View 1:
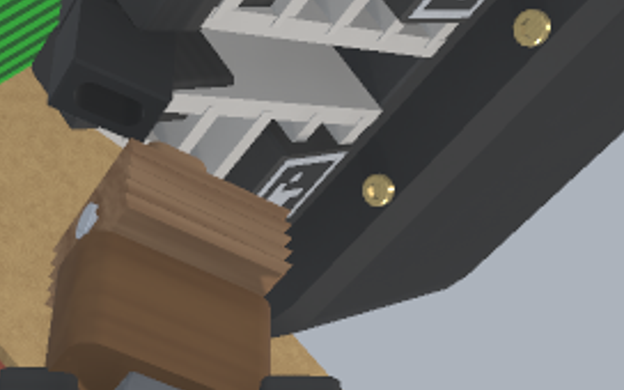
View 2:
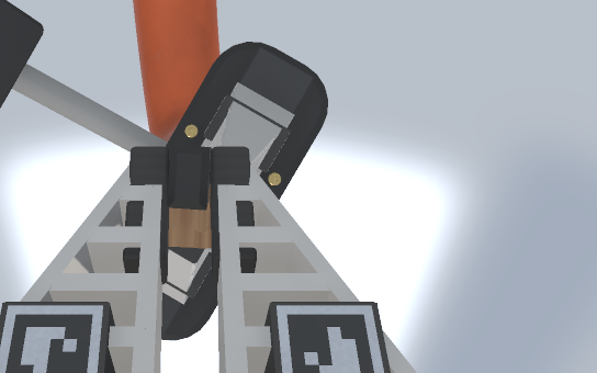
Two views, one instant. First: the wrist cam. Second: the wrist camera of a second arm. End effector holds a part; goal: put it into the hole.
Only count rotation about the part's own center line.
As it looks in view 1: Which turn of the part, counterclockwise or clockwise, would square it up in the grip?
Counterclockwise
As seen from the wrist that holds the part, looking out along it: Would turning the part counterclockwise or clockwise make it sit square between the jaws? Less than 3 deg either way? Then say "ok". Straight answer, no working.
Counterclockwise
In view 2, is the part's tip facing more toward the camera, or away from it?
Toward
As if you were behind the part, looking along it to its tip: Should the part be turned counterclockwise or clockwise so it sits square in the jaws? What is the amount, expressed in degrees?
28 deg counterclockwise
